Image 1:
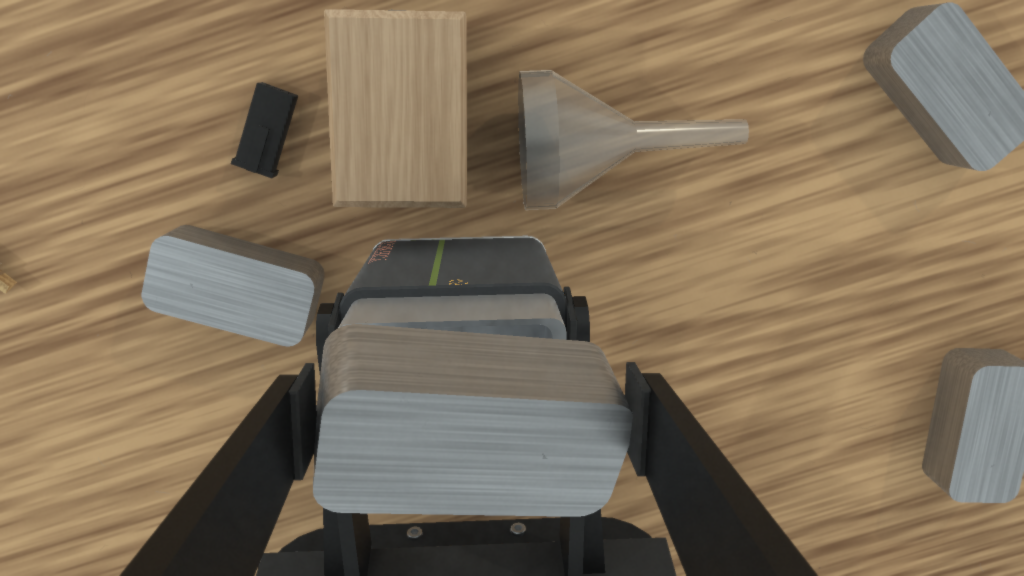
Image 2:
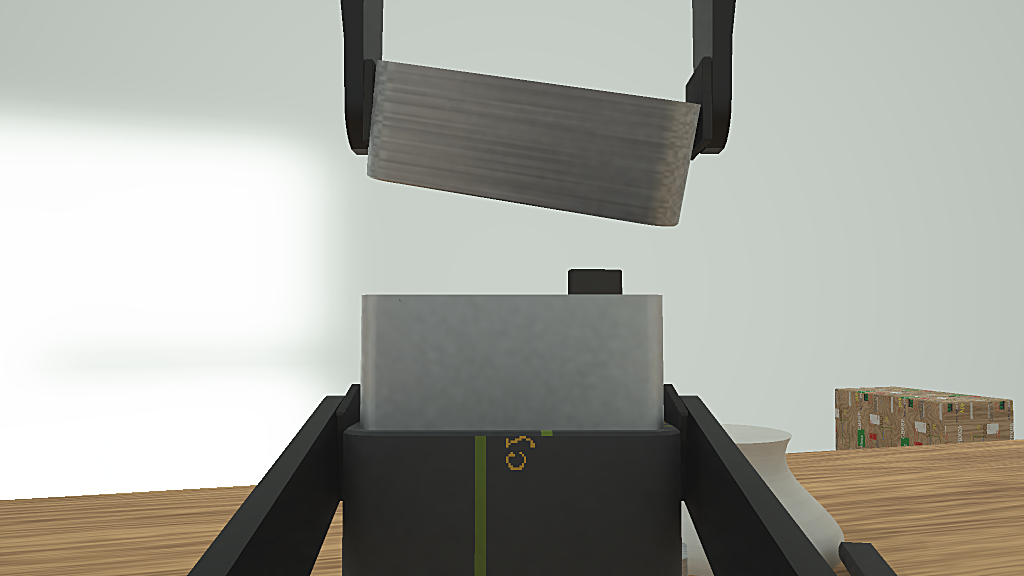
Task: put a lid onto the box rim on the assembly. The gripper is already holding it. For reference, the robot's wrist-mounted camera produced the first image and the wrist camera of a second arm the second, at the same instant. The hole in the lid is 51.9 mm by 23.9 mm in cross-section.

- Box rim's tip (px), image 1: (452, 370)
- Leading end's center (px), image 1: (462, 389)
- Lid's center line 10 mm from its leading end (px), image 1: (469, 422)
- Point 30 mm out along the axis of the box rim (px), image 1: (447, 424)
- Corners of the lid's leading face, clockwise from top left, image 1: (326, 320), (611, 342), (577, 447), (312, 437)
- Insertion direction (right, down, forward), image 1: [-0.04, -0.24, 0.97]
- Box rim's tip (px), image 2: (511, 297)
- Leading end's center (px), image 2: (526, 194)
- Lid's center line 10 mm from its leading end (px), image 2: (534, 139)
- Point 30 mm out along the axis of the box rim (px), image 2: (511, 132)
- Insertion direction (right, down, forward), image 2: [0.00, 1.00, -0.06]
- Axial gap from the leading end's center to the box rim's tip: 0.0190 m
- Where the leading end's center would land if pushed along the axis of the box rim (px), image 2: (526, 298)
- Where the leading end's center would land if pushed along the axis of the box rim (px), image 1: (464, 358)

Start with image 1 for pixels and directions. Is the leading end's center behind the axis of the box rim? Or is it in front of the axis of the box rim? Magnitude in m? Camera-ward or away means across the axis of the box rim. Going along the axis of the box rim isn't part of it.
In front, 0.0029 m

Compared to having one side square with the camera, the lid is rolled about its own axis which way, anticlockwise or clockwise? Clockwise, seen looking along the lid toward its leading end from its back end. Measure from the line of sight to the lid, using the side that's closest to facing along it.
Clockwise

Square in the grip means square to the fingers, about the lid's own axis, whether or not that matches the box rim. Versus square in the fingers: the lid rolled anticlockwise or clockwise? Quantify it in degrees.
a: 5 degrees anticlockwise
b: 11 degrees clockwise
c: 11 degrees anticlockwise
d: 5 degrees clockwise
b

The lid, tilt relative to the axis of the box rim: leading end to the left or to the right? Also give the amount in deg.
Left, 9 degrees

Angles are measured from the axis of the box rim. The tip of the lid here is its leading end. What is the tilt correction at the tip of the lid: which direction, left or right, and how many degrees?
Right, 9°

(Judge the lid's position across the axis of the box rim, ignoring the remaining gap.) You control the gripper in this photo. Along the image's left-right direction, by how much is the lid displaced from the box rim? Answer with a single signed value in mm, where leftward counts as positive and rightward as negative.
-2.5 mm

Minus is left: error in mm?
2.5 mm

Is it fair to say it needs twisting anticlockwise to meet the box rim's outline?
Yes

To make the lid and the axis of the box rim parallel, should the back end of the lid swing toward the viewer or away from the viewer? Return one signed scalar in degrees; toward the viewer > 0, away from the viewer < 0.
+16
